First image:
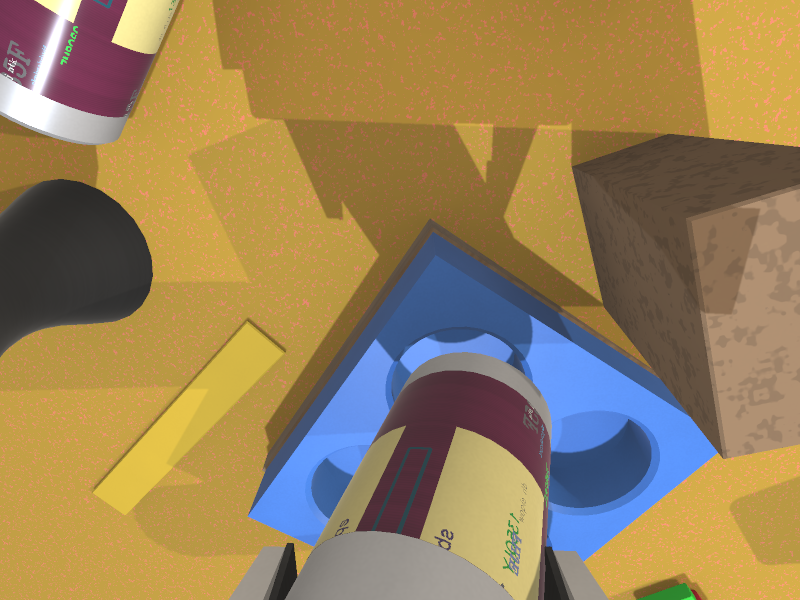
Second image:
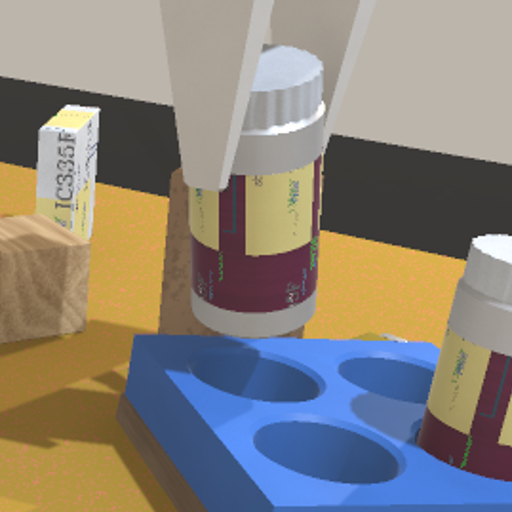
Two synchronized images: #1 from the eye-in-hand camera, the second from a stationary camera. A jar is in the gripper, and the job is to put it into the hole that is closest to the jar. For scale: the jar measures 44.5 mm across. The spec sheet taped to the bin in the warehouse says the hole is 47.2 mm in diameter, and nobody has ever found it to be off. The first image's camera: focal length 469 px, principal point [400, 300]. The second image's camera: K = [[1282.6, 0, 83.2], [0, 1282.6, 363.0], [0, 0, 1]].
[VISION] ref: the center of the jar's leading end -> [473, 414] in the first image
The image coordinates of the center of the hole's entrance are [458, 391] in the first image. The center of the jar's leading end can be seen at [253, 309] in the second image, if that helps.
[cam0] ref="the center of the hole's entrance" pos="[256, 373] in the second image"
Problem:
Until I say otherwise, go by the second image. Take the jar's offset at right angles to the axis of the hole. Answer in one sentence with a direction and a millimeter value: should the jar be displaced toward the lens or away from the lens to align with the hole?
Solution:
It should be displaced 5.8 mm toward the lens.
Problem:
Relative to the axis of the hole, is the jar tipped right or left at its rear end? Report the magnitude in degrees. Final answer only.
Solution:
left, 9 degrees
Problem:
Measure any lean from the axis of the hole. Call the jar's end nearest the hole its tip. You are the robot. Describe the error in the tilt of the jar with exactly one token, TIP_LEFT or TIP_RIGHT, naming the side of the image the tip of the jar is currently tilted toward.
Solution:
TIP_RIGHT
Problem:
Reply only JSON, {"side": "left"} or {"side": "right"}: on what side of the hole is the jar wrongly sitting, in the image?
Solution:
{"side": "left"}
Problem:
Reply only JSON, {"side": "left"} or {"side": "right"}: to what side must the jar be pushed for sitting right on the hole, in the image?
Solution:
{"side": "right"}
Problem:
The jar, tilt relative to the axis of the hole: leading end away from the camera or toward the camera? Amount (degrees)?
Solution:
away, 14 degrees
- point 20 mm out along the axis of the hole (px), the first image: [464, 430]
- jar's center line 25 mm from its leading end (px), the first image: [456, 474]
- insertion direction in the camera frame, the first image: [0.03, -0.41, 0.91]
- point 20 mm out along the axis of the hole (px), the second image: [266, 322]
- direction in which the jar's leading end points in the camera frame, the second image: [0.06, 0.83, 0.55]
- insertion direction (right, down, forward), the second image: [-0.13, 0.92, 0.37]
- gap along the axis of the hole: 22.0 mm
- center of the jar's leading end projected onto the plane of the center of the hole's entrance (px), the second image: [242, 365]
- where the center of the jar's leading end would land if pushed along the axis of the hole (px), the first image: [466, 373]
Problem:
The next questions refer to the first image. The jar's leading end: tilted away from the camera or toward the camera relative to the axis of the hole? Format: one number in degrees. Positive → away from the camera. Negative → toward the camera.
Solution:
3
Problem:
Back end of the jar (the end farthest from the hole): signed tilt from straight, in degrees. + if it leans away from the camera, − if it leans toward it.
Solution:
-3°
